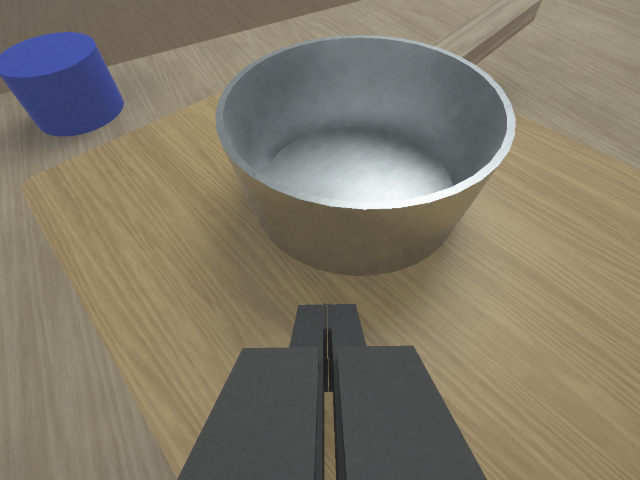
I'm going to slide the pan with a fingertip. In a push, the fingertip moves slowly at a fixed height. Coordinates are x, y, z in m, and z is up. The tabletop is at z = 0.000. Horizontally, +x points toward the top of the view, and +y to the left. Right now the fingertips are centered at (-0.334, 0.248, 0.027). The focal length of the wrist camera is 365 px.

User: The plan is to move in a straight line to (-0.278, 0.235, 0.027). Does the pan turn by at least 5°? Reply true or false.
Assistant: false
